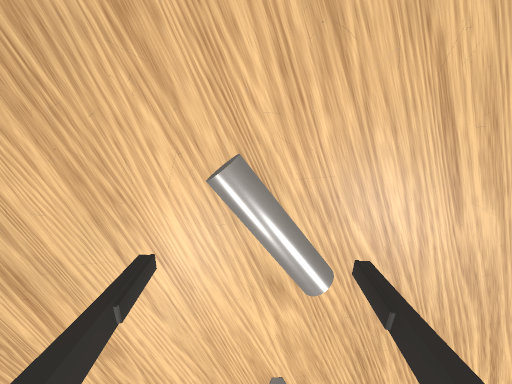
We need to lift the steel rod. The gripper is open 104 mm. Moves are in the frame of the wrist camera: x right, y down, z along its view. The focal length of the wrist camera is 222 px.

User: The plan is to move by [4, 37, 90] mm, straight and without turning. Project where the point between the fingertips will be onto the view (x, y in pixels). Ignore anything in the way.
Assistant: [259, 271]

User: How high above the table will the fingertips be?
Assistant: -18 mm

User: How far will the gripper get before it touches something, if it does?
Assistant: About 44 mm

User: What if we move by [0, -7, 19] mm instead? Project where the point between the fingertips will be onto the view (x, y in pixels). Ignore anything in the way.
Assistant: [255, 243]

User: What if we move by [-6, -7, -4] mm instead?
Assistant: [243, 252]

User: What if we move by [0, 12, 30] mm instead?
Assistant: [255, 266]

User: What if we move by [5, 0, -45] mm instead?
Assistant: [268, 308]

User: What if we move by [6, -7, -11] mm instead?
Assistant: [267, 257]

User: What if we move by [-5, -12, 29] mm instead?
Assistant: [247, 231]

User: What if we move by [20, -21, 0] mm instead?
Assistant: [293, 224]

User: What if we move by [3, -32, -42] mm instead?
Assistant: [262, 210]
